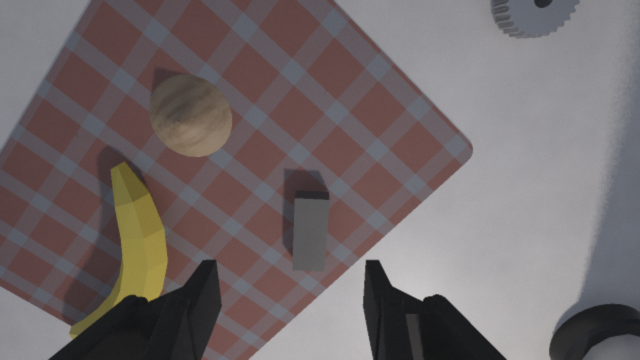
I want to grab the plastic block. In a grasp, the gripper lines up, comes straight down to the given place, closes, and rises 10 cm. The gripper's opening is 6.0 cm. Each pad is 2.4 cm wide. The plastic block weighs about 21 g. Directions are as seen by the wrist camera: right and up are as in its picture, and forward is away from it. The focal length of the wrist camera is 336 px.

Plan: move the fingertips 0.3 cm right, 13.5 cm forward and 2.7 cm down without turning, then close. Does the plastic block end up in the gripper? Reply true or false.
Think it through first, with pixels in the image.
Open fingertips: (272, 266) and (345, 266)
Their height above the table: 0.6 cm
Way in: clear.
The fingers overlap it by 0.9 cm from their tips.
Width at the pads: 2.5 cm
Once gripped, the pads press on it head-on.
Weight: about 21 g
Center of mass: (310, 231), 2.8 cm horizontally from the middle of where it's gripped
The pads can hold that.
Answer: true
